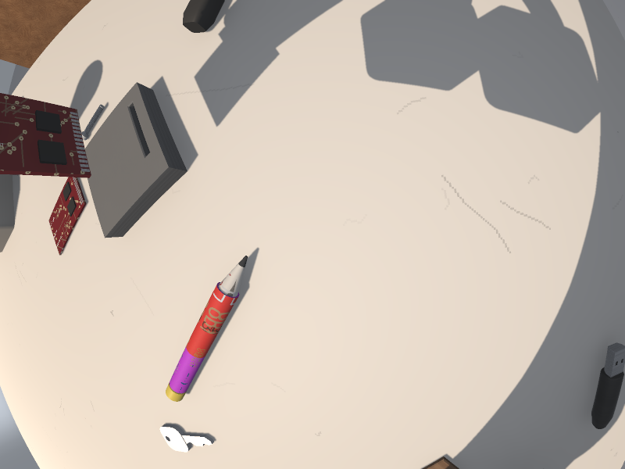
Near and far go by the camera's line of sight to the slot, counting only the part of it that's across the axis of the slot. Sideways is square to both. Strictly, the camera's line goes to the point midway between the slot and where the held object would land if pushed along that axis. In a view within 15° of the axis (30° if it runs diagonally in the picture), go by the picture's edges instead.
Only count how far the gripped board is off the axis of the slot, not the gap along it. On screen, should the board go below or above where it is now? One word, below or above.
above
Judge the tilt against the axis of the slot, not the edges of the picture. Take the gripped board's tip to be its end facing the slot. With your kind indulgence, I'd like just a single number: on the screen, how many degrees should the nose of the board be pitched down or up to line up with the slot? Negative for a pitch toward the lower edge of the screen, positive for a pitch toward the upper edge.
-2°
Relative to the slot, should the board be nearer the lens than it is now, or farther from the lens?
Farther
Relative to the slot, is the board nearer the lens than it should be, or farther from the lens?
Nearer
